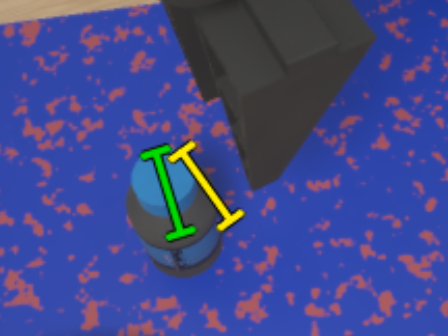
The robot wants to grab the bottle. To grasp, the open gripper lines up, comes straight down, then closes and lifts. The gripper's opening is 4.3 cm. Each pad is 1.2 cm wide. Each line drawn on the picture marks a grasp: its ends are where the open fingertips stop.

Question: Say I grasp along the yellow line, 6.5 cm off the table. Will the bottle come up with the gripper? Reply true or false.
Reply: false
